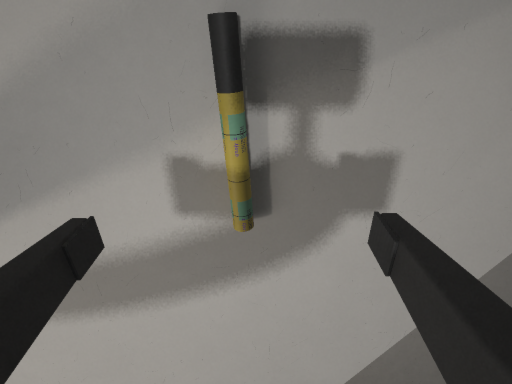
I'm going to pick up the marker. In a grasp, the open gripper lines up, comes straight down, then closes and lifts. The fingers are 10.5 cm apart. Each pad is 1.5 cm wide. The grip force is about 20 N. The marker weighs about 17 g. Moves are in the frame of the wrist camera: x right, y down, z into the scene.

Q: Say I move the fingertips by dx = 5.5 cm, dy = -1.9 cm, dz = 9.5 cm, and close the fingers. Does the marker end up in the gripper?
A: No
